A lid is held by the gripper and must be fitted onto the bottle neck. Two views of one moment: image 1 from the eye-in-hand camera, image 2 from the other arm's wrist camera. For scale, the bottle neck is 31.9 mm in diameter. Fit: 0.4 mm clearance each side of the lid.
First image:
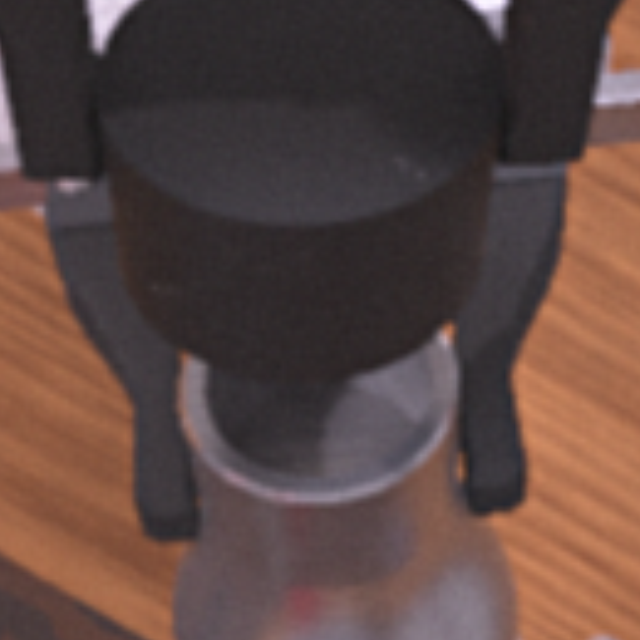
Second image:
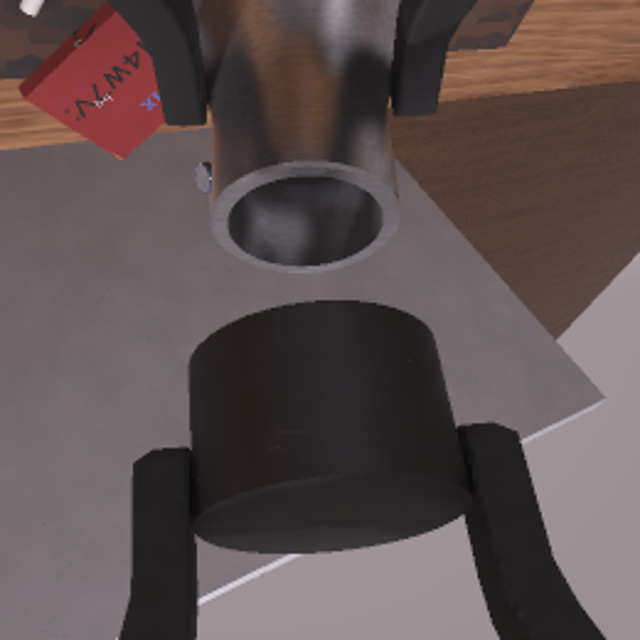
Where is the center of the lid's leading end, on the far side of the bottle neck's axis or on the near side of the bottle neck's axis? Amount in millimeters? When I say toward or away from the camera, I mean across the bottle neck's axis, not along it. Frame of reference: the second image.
0 mm

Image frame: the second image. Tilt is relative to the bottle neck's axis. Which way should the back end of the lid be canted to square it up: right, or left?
It should be canted left.

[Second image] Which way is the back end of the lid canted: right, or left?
It's canted right.

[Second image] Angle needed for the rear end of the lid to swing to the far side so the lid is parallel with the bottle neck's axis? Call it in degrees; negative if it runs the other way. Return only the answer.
0
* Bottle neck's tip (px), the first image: (316, 380)
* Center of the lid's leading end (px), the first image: (299, 238)
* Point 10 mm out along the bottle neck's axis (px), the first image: (310, 326)
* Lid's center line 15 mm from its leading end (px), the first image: (298, 133)
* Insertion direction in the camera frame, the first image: [0.13, 0.60, 0.79]
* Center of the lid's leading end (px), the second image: (311, 361)
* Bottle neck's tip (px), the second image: (304, 224)
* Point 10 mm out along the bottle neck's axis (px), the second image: (307, 275)
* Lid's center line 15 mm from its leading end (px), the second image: (324, 460)
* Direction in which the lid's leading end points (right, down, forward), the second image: [-0.07, -0.81, 0.59]
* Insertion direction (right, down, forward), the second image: [0.00, -0.81, 0.59]
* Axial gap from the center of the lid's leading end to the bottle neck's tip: 25 mm
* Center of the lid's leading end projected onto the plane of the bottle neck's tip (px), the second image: (304, 225)
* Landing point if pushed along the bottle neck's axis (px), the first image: (316, 382)
